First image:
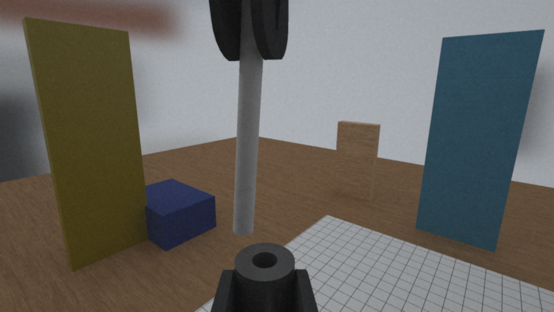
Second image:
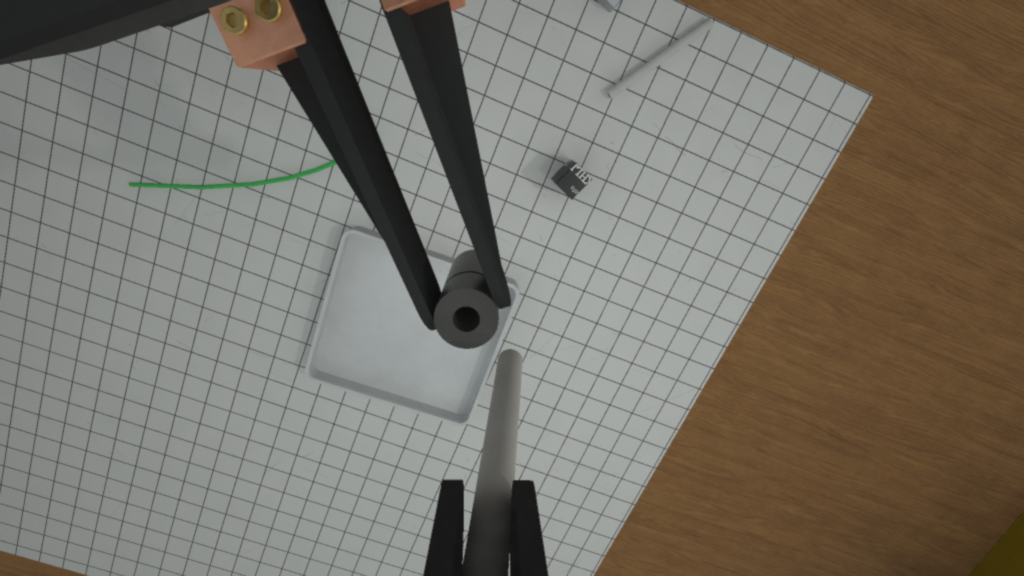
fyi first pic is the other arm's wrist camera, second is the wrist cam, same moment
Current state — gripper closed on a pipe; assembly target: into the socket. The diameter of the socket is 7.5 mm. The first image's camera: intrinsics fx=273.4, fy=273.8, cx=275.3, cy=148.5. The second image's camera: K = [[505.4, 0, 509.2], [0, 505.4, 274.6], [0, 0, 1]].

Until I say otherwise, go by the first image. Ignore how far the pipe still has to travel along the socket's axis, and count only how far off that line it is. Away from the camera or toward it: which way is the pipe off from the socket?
away
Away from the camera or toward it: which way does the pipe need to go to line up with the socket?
toward
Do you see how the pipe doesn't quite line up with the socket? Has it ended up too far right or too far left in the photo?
It's ended up too far left.
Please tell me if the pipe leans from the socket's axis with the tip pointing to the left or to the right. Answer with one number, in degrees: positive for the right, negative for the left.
-4
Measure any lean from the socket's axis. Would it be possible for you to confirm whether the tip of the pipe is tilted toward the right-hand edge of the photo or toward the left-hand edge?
It is tilted toward the left-hand edge.
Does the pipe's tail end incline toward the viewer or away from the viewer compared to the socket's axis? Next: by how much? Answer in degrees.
1° toward
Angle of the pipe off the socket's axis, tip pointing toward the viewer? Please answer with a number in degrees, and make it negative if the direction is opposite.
-1
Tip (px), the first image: (243,229)
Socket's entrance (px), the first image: (264,259)
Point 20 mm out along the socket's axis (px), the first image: (264,196)
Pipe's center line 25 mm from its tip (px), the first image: (246,160)
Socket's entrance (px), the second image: (466,319)
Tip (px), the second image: (510,360)
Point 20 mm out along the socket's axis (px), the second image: (460,350)
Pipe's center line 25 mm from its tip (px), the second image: (504,409)
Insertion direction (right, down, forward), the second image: [-0.01, -0.29, 0.96]
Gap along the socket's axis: 1 mm
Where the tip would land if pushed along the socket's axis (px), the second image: (510,358)
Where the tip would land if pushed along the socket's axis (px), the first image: (243,232)
